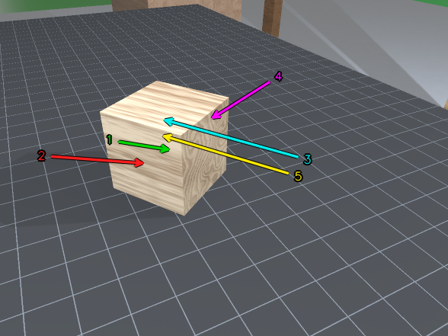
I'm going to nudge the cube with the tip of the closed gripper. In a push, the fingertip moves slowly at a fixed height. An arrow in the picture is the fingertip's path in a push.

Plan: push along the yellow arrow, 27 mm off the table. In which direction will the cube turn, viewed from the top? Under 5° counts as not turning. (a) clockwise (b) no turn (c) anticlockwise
b
